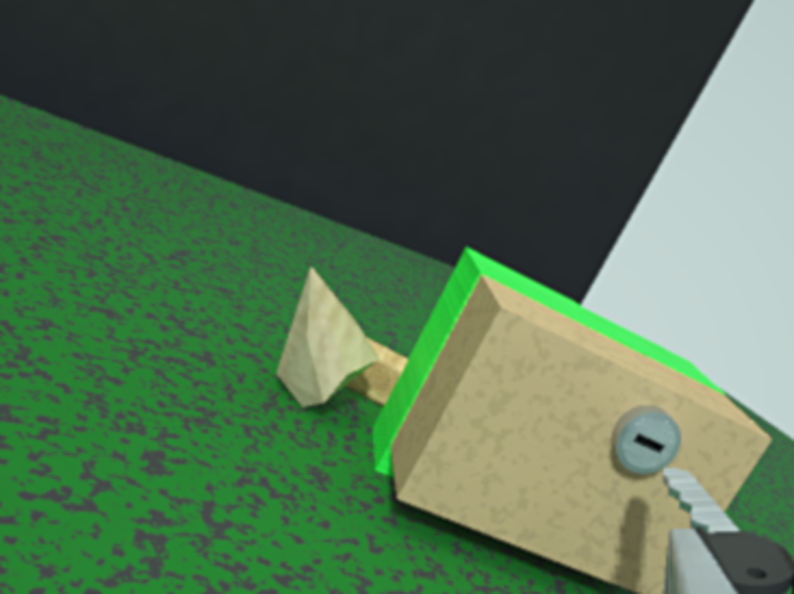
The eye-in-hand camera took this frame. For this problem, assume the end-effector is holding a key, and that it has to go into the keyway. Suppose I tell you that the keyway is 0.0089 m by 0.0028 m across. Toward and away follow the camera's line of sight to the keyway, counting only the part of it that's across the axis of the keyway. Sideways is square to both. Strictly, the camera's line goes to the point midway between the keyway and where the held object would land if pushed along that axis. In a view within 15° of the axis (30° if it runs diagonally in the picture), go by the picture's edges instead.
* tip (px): (668, 472)
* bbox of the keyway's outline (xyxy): [632, 432, 665, 454]
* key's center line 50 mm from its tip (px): (759, 586)
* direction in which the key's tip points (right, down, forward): [-0.19, -0.38, 0.91]
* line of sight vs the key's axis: 35°
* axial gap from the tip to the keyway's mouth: 15.2 mm
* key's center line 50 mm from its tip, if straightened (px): (753, 584)
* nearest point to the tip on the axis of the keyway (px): (668, 468)
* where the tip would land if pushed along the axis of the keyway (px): (649, 446)
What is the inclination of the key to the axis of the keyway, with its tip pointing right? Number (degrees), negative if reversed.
-1
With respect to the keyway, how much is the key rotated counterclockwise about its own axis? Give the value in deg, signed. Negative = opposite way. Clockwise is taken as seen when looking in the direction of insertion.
26
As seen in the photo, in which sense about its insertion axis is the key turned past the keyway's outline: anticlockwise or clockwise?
anticlockwise
